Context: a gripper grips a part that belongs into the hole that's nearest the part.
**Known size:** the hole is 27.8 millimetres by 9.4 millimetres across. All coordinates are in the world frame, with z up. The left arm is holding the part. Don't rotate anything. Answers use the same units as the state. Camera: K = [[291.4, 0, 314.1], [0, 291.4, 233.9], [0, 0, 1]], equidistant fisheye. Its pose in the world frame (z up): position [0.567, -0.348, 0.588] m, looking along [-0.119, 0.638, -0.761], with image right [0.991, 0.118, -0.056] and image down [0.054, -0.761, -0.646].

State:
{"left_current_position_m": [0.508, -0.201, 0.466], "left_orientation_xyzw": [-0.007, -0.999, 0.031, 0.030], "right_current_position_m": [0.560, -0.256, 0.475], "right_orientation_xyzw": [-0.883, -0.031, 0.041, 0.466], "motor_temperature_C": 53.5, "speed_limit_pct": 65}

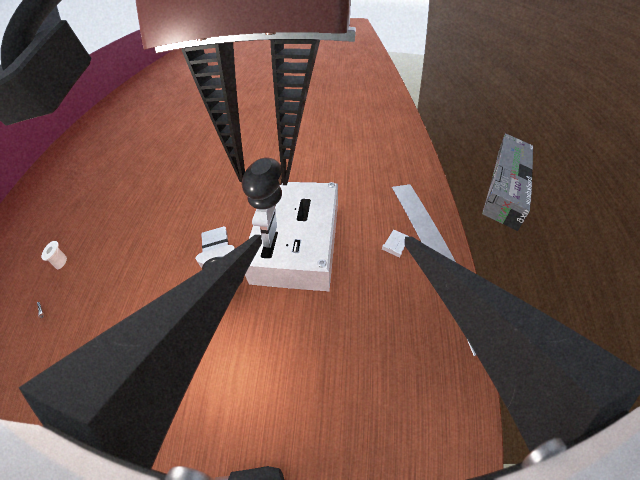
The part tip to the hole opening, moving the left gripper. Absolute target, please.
[0.508, -0.208, 0.464]
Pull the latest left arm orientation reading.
[-0.007, -0.999, 0.031, 0.030]
